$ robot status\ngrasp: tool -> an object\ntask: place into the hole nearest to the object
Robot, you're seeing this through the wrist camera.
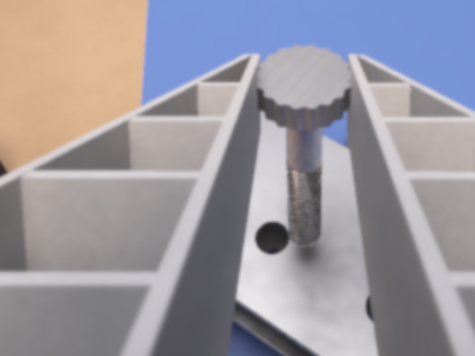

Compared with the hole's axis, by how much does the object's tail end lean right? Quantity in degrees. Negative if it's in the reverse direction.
1
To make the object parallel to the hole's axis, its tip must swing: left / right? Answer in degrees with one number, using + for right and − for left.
1
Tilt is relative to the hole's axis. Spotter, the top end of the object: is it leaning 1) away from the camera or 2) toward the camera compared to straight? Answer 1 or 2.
1
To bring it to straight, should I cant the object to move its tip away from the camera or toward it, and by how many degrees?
Tip away from the camera, 12°
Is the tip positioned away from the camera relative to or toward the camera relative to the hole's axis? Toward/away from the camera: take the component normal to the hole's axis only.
toward
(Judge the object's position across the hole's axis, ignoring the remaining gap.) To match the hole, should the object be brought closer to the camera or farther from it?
Farther
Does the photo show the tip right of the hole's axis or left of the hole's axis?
right
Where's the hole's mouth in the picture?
[272, 237]
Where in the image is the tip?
[304, 233]
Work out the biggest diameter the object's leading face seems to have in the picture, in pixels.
32 px
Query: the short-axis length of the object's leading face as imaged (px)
27 px
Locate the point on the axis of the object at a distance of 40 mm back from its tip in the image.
[304, 110]
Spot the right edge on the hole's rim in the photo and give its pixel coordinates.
[289, 236]
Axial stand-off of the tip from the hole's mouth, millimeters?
7.8 mm
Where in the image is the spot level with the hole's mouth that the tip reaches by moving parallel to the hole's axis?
[304, 247]
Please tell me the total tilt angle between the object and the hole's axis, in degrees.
12 deg
